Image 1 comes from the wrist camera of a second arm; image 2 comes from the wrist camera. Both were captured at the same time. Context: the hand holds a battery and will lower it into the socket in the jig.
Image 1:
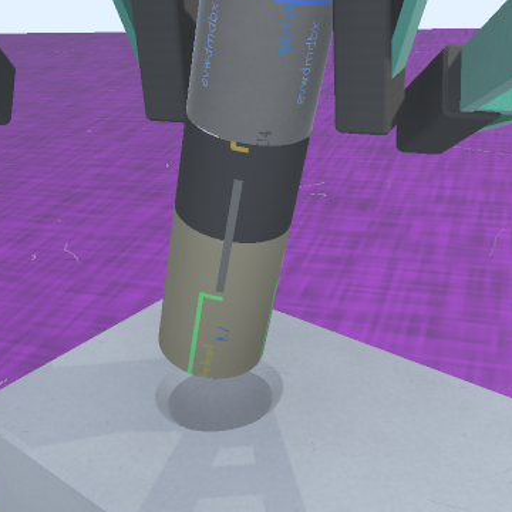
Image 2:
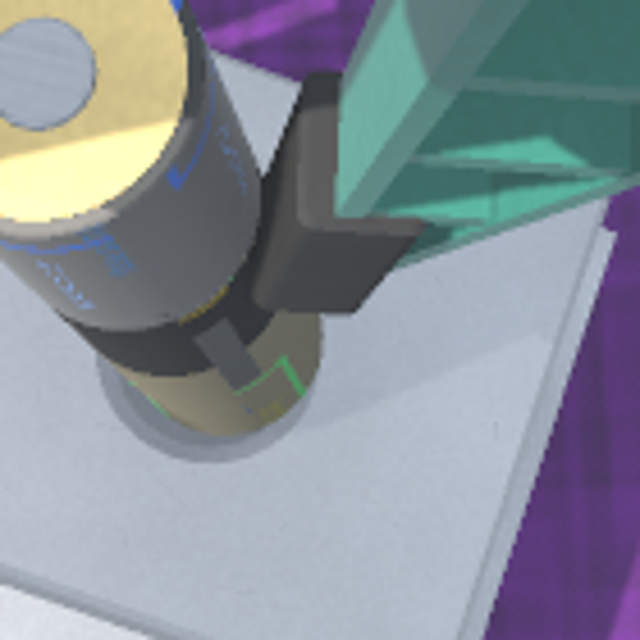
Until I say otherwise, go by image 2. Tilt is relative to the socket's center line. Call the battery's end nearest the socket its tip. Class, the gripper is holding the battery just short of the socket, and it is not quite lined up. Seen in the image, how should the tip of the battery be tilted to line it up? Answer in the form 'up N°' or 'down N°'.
up 2°
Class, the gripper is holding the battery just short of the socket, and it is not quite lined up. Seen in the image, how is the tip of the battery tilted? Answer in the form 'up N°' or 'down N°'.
down 2°
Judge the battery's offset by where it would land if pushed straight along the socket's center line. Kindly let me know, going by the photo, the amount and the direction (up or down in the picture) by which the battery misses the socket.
Down, 0.7 mm
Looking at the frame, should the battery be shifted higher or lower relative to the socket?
Higher
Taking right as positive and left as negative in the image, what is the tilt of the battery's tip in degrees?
15°
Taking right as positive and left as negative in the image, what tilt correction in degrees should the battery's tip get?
-15°
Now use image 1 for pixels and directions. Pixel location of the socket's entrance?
(219, 389)
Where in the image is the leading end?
(211, 343)
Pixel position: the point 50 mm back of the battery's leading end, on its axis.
(257, 68)
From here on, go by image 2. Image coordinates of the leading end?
(228, 341)
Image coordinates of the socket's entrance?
(209, 352)
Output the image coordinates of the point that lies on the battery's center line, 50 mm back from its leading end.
(105, 167)
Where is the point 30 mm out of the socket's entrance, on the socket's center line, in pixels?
(240, 284)
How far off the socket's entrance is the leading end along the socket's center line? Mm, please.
9.0 mm
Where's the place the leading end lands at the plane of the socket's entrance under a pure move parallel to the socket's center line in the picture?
(219, 359)
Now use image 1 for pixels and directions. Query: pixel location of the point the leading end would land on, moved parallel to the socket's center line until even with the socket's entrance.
(215, 386)
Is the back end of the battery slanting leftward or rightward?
It slants rightward.
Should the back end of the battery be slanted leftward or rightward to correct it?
It should be slanted leftward.
